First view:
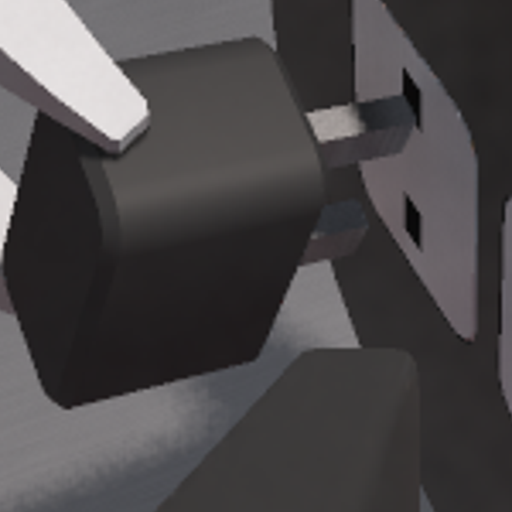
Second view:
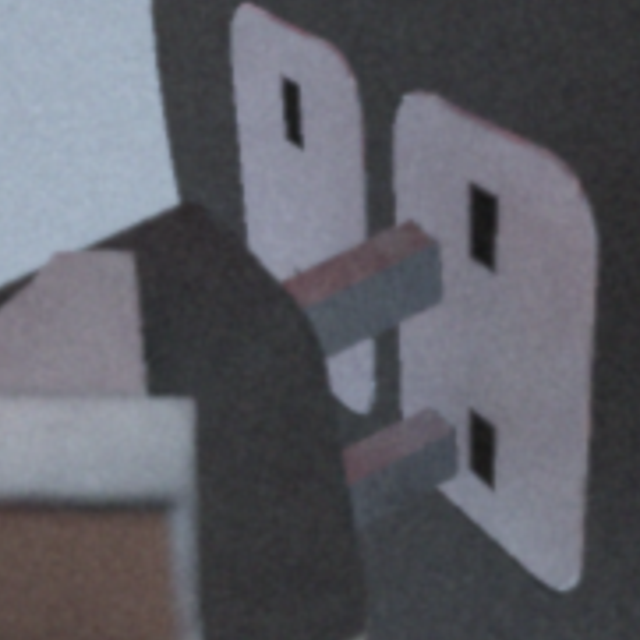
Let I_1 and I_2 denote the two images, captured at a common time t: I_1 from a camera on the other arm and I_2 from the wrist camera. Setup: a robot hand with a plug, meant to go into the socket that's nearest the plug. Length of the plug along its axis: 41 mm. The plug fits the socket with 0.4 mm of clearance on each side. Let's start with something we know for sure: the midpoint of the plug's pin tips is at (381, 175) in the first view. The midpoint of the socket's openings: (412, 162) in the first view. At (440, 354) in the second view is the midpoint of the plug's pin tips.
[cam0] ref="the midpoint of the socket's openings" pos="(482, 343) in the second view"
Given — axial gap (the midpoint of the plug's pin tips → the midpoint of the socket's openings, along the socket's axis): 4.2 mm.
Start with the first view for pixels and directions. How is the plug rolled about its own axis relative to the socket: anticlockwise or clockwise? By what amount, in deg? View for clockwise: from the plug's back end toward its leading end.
clockwise, 13 deg
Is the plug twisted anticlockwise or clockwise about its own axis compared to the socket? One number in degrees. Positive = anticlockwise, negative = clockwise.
-13
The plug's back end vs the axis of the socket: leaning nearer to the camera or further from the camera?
nearer
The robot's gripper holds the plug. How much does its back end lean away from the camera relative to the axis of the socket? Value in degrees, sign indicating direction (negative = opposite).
-8
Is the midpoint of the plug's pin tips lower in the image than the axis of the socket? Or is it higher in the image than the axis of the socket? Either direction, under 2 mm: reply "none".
none
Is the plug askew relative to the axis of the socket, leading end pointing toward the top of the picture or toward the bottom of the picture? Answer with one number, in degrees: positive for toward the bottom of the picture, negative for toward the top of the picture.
8
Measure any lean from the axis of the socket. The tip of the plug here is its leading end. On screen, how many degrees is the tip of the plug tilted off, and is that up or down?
8°, down
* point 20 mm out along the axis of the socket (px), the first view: (258, 222)
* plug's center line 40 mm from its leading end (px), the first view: (56, 247)
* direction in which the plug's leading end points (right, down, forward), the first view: [0.85, -0.15, 0.50]
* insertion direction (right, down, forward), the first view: [0.87, -0.31, 0.38]
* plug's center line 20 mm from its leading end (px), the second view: (244, 454)
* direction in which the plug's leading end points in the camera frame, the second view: [0.86, -0.45, 0.22]
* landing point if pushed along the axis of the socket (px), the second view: (481, 342)
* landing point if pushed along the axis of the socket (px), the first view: (413, 163)
